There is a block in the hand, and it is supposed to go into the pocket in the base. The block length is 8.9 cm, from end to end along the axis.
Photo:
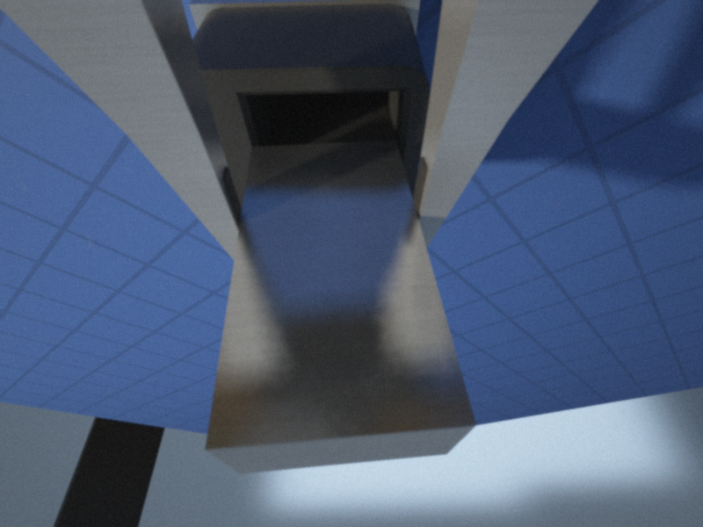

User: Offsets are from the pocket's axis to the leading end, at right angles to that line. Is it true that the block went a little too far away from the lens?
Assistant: Yes
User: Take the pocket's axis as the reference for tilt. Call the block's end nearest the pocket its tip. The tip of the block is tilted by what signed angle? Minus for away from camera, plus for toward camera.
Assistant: -3°
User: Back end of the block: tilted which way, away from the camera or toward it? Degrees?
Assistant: Toward the camera, 3°
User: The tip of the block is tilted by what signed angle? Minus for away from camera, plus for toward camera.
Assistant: -3°
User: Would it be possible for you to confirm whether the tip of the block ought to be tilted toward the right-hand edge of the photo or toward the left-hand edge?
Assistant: It ought to be tilted toward the right-hand edge.
